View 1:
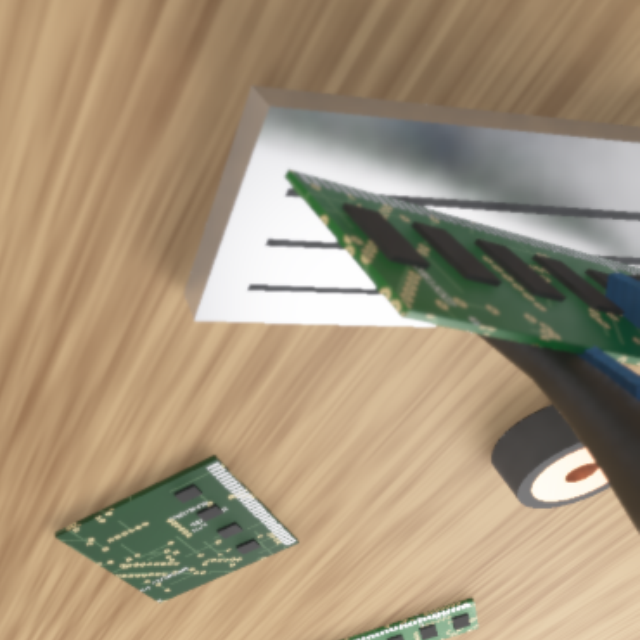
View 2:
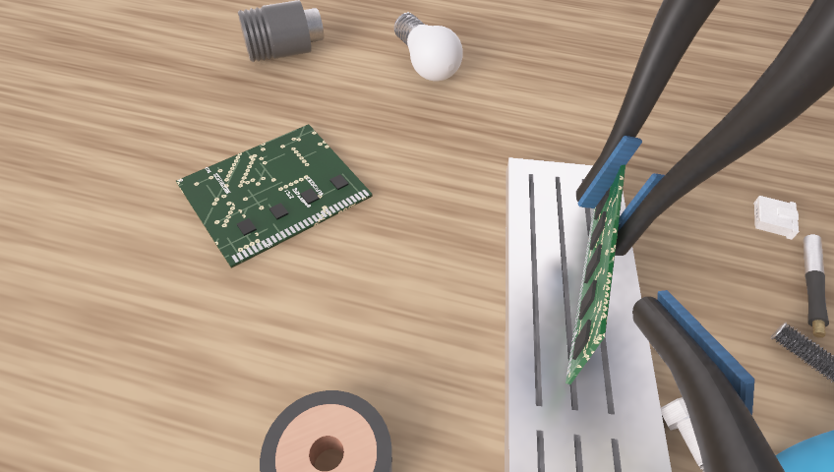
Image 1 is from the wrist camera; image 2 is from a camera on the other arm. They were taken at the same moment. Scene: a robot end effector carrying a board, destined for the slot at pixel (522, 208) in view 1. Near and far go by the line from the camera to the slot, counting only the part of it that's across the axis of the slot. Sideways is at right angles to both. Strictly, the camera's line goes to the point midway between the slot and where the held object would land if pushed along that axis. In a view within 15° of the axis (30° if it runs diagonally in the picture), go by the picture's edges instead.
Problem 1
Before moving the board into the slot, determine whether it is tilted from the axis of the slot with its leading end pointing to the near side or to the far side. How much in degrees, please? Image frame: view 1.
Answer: 1.3° to the near side
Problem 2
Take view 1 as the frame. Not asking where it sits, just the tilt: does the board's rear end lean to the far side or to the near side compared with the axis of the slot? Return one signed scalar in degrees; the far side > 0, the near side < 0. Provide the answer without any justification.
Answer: 1.3
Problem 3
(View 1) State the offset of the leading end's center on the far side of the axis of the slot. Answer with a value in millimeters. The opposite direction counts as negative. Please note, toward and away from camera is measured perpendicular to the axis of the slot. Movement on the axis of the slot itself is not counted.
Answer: -3.7
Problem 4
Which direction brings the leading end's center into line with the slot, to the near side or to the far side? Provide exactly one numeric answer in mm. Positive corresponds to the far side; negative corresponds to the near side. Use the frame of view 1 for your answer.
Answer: 3.7
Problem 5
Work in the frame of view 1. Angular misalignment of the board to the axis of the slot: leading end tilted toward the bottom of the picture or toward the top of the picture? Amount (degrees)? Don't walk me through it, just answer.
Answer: 1.3° down
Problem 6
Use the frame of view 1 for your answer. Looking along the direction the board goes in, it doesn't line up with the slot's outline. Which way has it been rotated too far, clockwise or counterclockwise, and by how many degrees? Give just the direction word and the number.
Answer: clockwise 11.6
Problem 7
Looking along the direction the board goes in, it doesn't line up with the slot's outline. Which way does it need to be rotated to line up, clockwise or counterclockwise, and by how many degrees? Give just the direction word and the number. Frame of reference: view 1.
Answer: counterclockwise 11.6
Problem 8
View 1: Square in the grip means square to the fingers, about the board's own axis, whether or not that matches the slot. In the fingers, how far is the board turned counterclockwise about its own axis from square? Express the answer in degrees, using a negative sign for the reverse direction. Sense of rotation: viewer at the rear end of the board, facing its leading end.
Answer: -29.2
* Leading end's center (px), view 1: [499, 232]
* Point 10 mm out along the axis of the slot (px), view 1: [560, 239]
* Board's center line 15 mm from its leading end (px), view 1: [560, 282]
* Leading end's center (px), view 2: [587, 258]
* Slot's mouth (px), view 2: [595, 278]
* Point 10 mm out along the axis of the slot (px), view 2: [603, 262]
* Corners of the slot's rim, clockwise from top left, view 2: [581, 182], [586, 183], [613, 407], [607, 406]
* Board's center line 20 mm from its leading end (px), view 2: [605, 225]
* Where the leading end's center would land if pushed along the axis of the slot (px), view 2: [584, 264]
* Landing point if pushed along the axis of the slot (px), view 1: [487, 221]
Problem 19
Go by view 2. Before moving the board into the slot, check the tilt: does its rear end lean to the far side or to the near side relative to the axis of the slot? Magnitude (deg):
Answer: 1.3° to the near side
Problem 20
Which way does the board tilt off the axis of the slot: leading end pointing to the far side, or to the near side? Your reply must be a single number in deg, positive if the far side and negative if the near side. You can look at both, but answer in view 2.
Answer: 1.3
